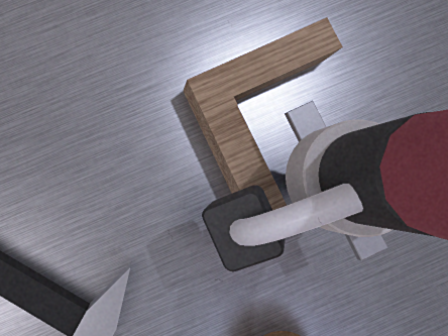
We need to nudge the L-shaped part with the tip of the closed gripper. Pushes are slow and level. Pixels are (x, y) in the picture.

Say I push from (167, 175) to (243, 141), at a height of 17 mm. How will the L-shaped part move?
It slides, and turns counterclockwise by about 5° (seen from above).
